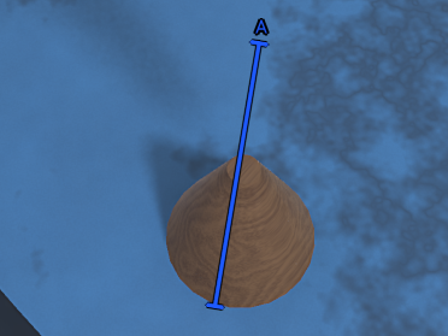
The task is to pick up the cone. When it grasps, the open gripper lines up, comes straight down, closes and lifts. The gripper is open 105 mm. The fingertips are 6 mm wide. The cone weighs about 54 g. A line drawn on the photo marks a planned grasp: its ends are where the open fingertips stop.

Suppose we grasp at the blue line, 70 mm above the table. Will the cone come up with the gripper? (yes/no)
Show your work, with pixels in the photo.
Open fingertips: (214, 306) and (259, 43)
Way in: clear.
Between the pads: nothing. They close 5 mm short of it.
Answer: no
